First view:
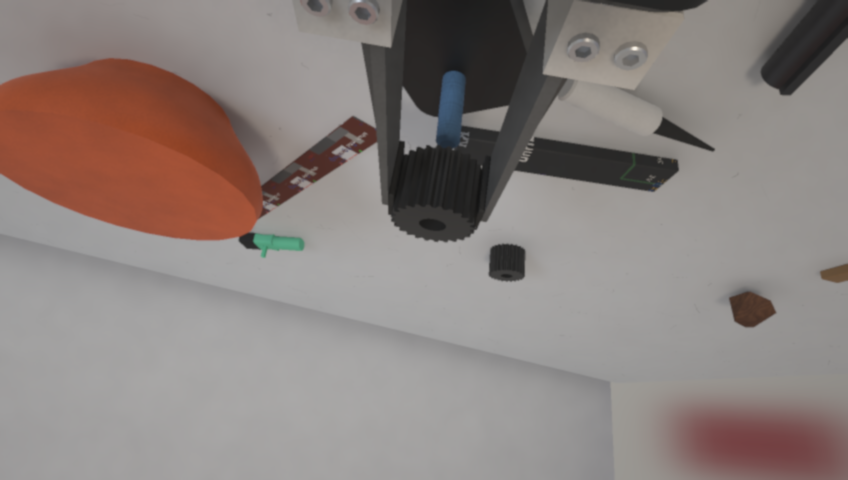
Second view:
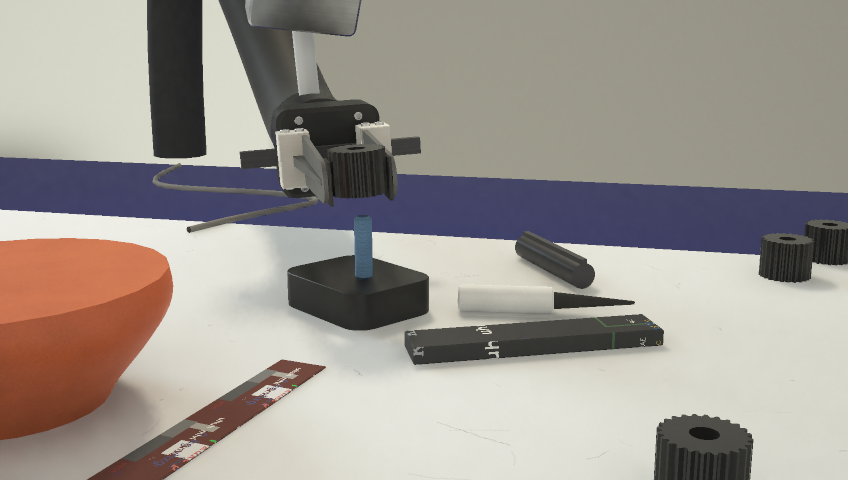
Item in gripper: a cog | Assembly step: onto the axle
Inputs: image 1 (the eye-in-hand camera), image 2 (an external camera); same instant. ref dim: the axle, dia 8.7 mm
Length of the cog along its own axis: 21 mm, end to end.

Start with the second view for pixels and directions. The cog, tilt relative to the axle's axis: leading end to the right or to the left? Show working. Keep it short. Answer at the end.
Leading end at (359, 192)
20 mm back along its center line: (356, 151)
If it were straight, that would be at (358, 151)
The difference has a component of 2.0 px to the left
At about 2.11 px/mm, that's 2.0 / 2.11 = 0.9 mm
Its back end leans asin(0.9 / 20) = 3° that way, so its leading end points to the right
=> Right

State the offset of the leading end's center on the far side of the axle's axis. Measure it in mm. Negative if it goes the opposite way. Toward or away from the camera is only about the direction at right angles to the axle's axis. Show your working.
The second view: leading end at (359, 192), axle at (362, 216)
The first view: leading end at (441, 168), axle at (447, 145)
Let g be the gap along the axis, d the offset away from the second view's camera, and s the offset to the right in the second view
s ≈ -1.5 mm
In the second view it looks 11.2 mm out along the axis: 0.98 g + 0.21 d = 11.2
In the first view it looks 8.0 mm out along the axis: 0.83 g - 0.55 d + 0.12 s = 8.0
Solving: g = 11.0 mm, d = 1.8 mm
=> 1.8

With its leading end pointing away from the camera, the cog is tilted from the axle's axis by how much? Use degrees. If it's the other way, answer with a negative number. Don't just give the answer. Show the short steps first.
If it were straight, the cog would be seen about 79° from end-on
It's seen about 79° from end-on
Its back end leans 79 - 79 = 0°
=> 0
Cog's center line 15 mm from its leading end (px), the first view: (435, 207)
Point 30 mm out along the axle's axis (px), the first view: (439, 221)
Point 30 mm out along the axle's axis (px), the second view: (361, 154)
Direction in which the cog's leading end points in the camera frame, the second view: [0.05, 0.97, 0.24]
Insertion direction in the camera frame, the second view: [0.00, 0.97, 0.23]
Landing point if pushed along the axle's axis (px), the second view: (359, 215)
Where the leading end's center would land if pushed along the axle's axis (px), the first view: (444, 141)
